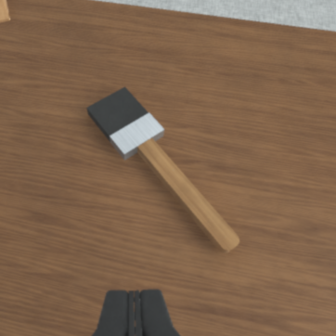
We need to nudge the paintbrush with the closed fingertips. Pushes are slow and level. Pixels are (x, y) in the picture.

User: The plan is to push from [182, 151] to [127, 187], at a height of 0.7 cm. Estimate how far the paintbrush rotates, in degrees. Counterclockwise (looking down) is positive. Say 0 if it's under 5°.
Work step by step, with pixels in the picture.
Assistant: In the picture, it goes mostly left.
The center of mass is at [147, 148].
The push's line passes below the center of mass.
Pushing left, below the center of mass, turns it clockwise.
Answer: -40
